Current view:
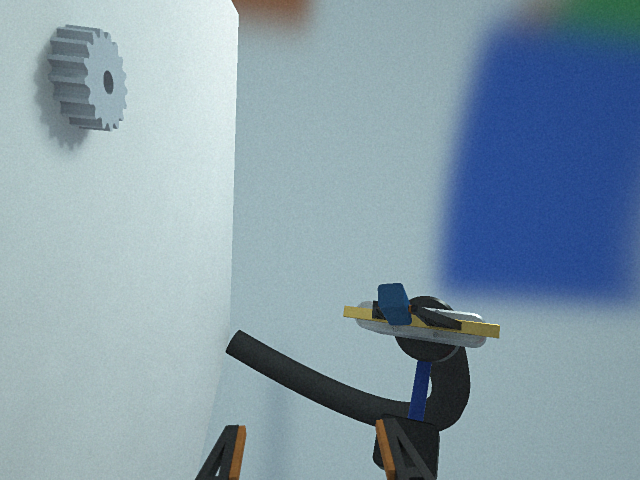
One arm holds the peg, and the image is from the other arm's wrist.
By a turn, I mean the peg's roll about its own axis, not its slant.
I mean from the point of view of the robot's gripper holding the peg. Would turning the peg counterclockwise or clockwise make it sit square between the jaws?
counterclockwise
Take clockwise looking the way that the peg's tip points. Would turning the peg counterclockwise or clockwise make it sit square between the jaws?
counterclockwise
